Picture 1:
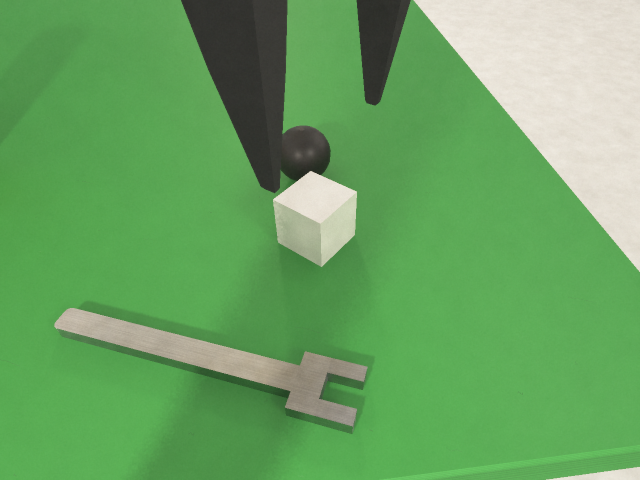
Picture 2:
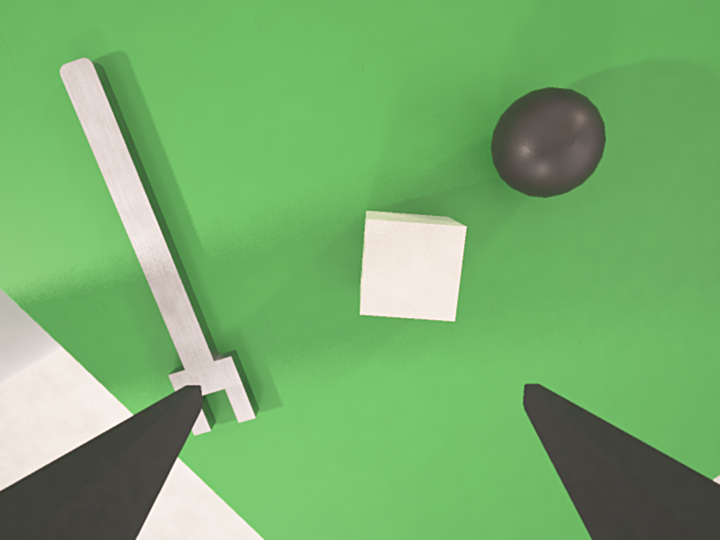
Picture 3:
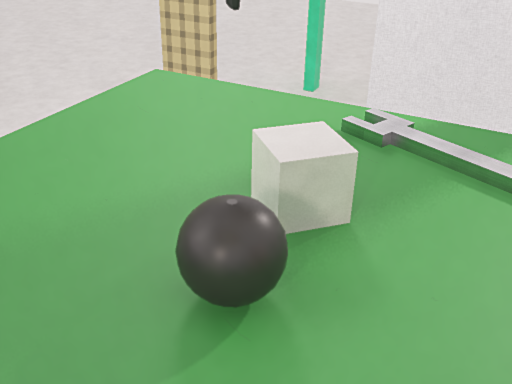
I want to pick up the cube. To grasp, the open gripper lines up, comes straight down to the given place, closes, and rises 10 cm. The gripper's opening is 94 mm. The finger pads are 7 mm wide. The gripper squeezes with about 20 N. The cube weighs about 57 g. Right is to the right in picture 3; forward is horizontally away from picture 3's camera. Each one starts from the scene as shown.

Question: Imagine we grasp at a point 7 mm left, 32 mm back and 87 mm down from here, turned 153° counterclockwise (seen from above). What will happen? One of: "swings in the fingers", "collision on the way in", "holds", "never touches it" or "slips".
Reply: holds

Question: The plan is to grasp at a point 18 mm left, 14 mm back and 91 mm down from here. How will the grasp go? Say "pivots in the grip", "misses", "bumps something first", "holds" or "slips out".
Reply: holds

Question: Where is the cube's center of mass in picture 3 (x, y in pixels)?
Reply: (301, 175)
